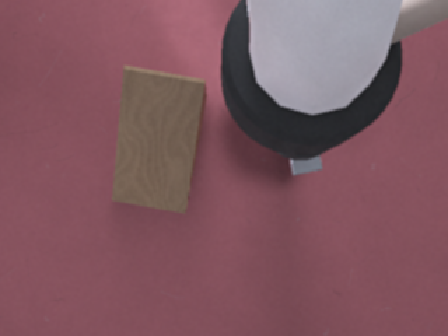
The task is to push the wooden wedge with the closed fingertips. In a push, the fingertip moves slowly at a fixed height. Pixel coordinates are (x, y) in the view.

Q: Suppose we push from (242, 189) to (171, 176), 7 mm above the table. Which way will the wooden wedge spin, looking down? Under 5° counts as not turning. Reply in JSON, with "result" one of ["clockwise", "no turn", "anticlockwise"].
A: {"result": "clockwise"}

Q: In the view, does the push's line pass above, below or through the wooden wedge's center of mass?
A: Below it

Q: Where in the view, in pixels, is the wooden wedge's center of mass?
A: (161, 127)
